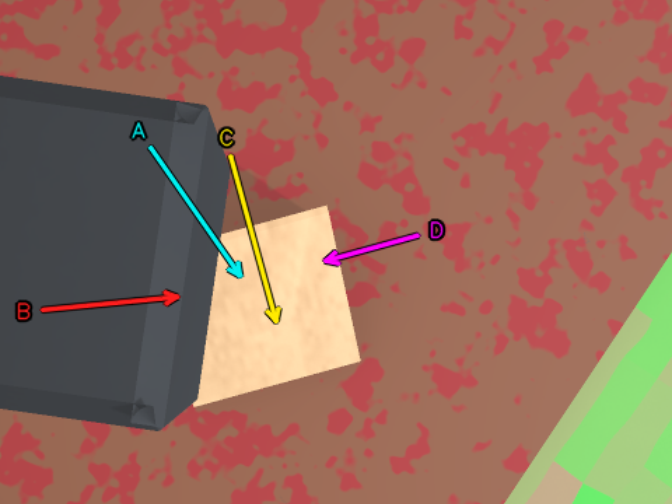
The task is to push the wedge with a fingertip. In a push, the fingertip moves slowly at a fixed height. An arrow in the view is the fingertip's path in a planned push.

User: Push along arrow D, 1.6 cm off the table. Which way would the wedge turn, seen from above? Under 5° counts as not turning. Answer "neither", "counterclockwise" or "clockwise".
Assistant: neither
